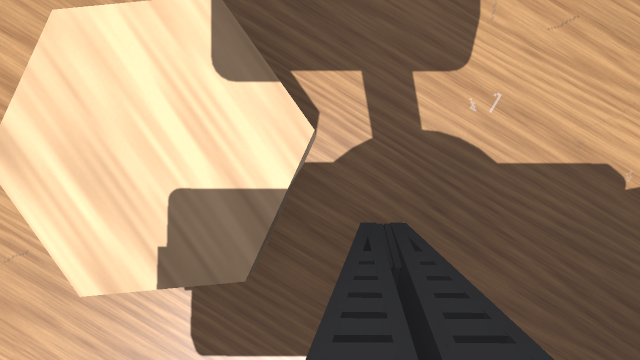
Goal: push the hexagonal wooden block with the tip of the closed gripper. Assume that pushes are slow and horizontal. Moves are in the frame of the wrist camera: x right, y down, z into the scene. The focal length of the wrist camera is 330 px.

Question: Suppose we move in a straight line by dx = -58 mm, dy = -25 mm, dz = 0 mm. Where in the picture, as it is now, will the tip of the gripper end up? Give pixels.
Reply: (180, 153)

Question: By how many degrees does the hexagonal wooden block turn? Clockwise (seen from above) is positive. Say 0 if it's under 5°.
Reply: 0
